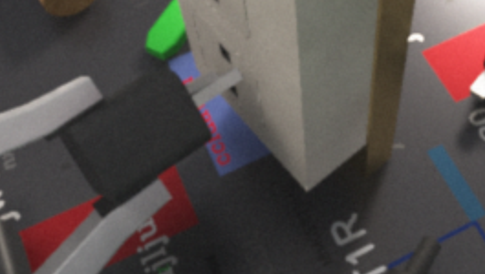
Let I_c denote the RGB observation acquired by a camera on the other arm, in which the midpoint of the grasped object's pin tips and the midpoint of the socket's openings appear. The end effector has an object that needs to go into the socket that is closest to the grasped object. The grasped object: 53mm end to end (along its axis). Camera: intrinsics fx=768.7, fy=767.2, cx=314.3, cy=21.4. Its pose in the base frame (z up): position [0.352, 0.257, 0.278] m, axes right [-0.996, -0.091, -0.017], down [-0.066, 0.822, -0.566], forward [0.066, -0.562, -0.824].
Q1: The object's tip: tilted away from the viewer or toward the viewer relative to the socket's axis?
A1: Away
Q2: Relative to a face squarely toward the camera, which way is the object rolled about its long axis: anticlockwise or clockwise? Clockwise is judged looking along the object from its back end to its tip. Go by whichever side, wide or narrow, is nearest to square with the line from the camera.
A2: Clockwise
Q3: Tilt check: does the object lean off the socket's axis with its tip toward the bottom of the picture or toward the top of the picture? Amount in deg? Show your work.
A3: Tip at (226, 73)
50 mm back along its center line: (92, 159)
If it were straight, that would be at (95, 165)
The difference has a component of 7.5 px toward the top of the picture
At about 3.28 px/mm, that's 7.5 / 3.28 = 2.3 mm
Its back end leans asin(2.3 / 50) = 3° that way, so its tip points toward the bottom of the picture
Answer: 3° down
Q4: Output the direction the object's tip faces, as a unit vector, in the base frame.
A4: [-0.70, -0.71, -0.09]
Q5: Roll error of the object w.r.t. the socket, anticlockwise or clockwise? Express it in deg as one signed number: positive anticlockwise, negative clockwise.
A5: -39
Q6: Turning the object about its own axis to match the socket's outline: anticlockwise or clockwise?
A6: Anticlockwise
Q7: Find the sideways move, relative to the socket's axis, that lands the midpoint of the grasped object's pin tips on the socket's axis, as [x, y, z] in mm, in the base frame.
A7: [0.0, 0.0, 0.0]
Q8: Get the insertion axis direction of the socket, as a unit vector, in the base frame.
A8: [-0.70, -0.72, 0.00]
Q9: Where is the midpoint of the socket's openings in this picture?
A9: (228, 71)
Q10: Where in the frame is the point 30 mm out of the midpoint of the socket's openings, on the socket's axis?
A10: (153, 125)
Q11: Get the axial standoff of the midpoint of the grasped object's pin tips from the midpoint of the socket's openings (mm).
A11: 1.1
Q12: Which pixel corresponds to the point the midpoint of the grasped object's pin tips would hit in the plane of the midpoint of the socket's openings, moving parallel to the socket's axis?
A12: (229, 71)
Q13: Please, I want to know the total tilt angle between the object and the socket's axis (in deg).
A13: 5
